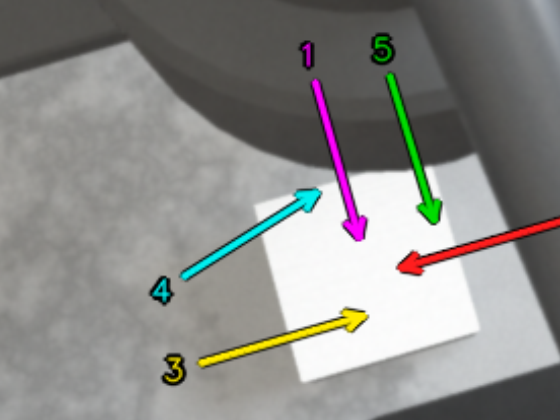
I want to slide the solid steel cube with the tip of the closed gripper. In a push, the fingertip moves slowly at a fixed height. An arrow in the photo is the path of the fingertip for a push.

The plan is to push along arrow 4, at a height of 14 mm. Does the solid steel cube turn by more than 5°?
Yes
